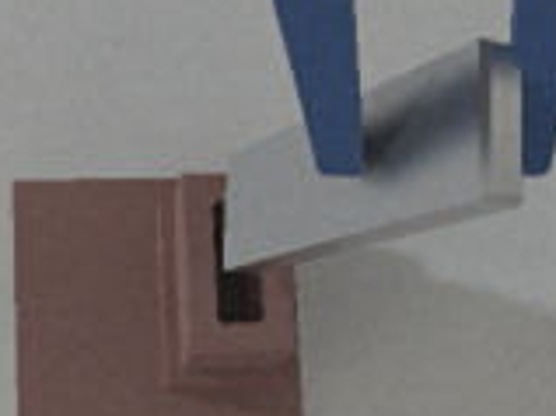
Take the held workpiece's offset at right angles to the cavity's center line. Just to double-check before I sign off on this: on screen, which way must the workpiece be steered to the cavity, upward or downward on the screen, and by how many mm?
Downward, 5 mm
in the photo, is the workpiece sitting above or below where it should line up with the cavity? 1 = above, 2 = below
1
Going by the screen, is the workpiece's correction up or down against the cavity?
The correction is down on the screen.
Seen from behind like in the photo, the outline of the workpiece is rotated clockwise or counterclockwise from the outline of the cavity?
clockwise
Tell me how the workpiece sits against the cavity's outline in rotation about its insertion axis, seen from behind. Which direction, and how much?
Clockwise, 5 degrees
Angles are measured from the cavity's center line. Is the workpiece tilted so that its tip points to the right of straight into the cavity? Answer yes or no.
no
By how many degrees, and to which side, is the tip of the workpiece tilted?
20° to the left
